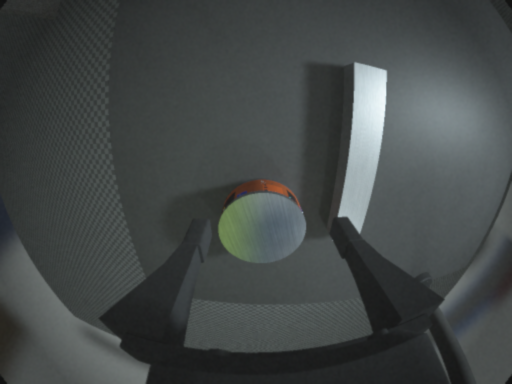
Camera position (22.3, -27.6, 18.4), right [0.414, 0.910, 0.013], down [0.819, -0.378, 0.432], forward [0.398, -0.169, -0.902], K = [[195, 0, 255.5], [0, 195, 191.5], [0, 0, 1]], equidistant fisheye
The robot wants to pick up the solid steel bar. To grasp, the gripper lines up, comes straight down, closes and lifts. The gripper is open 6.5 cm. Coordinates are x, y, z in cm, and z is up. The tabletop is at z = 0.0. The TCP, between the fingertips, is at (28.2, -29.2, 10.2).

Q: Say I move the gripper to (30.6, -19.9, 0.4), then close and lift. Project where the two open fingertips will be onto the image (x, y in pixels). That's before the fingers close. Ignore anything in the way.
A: (326, 153) and (378, 156)

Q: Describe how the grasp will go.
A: It's held firmly, and lifts cleanly.

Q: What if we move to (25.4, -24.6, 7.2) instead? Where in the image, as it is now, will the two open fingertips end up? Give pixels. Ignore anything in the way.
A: (267, 132) and (366, 138)

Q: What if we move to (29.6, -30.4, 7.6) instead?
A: (213, 226) and (306, 225)

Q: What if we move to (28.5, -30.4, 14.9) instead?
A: (171, 312) and (338, 311)

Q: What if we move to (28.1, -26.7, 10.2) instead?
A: (252, 209) and (369, 207)
